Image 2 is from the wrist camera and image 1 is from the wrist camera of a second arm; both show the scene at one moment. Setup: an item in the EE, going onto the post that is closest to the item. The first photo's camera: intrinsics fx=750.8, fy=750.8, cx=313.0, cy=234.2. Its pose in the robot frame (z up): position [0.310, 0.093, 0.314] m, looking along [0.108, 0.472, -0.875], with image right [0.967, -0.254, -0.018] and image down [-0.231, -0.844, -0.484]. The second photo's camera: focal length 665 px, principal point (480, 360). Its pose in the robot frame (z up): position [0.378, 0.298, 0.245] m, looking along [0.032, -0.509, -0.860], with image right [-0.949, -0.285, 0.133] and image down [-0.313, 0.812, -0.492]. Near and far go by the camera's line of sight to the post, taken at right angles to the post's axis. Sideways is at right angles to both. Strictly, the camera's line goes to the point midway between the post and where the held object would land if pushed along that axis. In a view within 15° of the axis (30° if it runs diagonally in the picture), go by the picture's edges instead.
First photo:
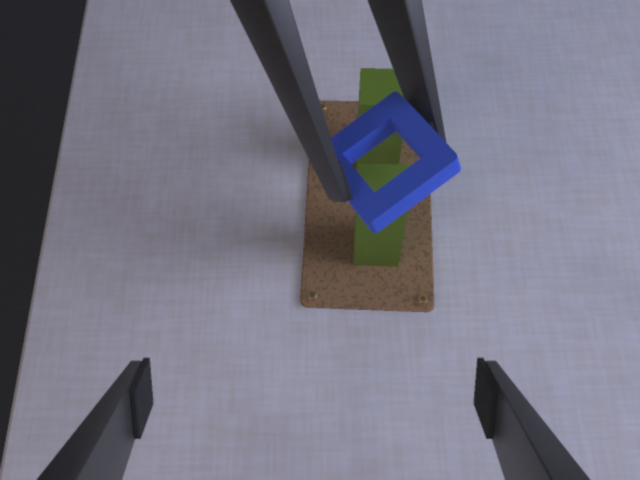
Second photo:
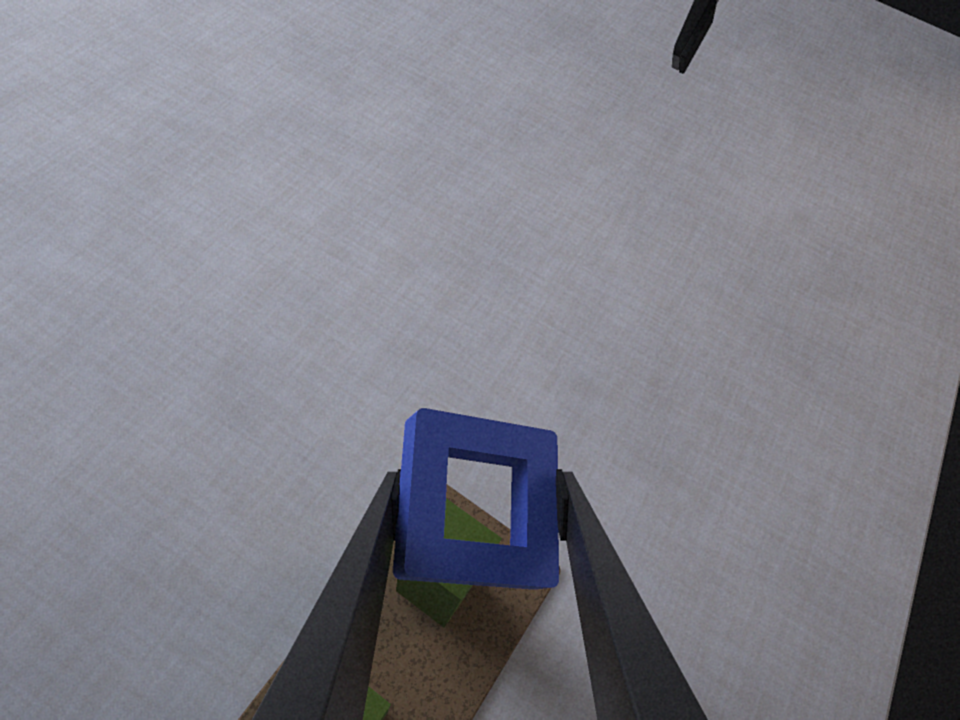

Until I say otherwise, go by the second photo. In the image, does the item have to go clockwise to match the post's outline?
Yes.
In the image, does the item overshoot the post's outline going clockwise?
No.
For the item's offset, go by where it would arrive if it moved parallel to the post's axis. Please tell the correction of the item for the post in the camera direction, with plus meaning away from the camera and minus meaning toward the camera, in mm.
-6.3 mm
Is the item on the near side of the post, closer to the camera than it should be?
No
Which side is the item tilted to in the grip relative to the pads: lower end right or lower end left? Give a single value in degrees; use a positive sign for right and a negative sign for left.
-24.3
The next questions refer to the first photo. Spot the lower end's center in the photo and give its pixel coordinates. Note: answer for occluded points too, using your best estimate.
(388, 167)
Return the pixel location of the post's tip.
(383, 185)
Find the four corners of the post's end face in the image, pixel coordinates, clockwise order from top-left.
(358, 163), (408, 164), (409, 207), (357, 206)
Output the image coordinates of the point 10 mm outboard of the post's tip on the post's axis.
(384, 171)
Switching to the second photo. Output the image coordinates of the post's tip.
(452, 546)
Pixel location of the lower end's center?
(472, 503)
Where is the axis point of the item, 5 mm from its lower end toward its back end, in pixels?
(480, 499)
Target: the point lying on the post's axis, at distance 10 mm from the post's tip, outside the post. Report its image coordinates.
(455, 536)
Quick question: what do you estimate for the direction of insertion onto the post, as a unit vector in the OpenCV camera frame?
[-0.13, 0.49, 0.86]
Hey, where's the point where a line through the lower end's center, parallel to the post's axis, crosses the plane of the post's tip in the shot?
(462, 527)
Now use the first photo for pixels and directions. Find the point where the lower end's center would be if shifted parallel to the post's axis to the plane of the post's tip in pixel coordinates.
(384, 198)
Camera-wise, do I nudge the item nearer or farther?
farther
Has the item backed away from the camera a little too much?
No
